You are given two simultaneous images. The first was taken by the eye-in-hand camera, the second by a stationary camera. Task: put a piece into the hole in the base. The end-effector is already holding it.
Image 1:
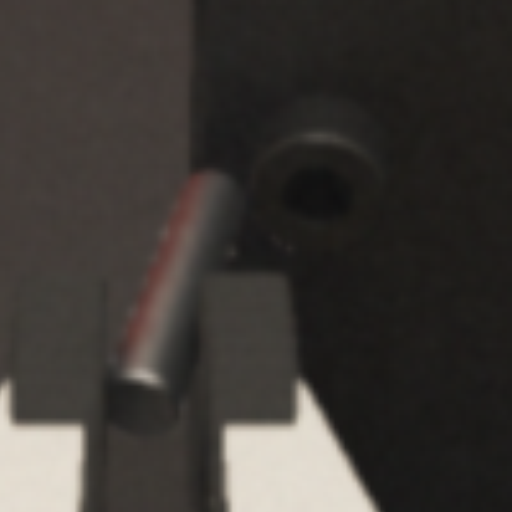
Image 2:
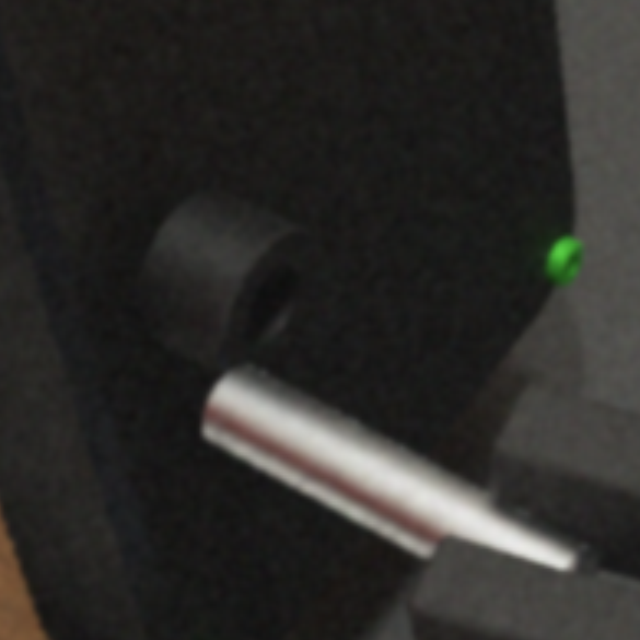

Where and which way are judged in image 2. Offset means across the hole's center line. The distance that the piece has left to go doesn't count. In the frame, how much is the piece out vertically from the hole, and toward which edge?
8.0 mm, toward the bottom edge
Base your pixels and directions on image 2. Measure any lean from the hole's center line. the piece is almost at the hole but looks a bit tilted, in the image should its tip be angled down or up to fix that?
its tip should be angled down.
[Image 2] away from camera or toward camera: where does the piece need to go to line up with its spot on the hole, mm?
away from camera, 5.0 mm
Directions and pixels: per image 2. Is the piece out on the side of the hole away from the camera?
No
